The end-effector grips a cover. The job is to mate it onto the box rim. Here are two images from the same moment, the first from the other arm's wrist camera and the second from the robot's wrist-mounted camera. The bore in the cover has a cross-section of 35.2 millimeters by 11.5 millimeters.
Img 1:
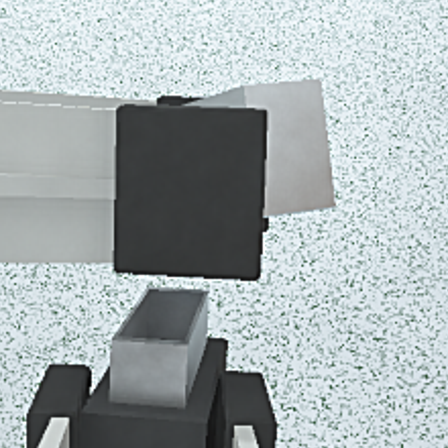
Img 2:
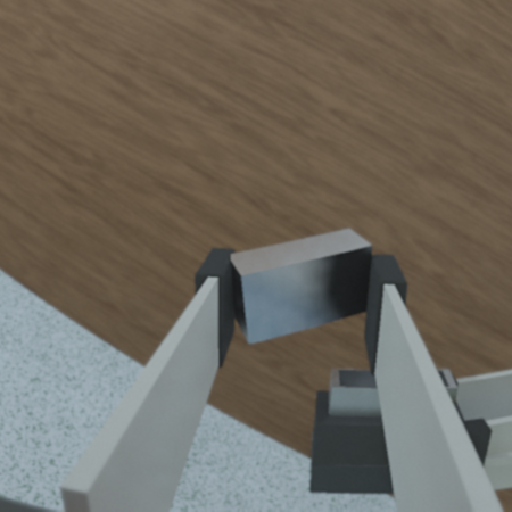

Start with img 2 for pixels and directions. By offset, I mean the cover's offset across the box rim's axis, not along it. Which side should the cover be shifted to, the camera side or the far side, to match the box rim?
The camera side, 10.4 mm.

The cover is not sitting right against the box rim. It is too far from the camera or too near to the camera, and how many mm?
Too far from the camera, by 10.4 mm.

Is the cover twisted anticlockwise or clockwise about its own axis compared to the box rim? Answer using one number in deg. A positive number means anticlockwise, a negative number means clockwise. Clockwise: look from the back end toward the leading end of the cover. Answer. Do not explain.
23.3

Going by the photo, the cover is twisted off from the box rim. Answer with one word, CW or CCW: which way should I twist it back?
CW

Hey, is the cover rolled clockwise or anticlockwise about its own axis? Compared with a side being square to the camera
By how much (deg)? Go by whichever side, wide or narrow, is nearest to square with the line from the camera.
20.5° anticlockwise

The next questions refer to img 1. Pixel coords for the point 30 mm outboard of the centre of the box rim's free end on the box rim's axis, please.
(171, 121)

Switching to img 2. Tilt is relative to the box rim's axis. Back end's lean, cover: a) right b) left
b

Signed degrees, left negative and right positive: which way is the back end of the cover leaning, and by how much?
-4.2°

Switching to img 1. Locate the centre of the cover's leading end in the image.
(257, 212)

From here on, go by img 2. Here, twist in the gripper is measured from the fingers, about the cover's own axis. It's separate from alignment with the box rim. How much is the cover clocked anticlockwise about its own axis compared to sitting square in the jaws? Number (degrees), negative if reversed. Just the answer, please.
23.7

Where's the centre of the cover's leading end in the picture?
(303, 316)

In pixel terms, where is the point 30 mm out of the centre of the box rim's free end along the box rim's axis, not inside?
(405, 277)

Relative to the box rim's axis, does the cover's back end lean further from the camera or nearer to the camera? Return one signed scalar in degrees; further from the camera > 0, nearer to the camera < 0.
-9.7

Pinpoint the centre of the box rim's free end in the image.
(393, 378)

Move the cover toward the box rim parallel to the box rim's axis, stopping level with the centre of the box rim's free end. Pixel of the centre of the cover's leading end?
(301, 355)

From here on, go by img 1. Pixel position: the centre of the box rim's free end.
(165, 312)

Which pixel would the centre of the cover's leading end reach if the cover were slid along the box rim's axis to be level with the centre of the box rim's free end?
(253, 281)

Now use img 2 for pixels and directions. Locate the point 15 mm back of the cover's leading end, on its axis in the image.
(301, 271)

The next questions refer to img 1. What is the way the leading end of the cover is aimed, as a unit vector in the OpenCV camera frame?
[0.12, 0.99, 0.05]

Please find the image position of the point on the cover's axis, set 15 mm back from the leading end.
(247, 128)
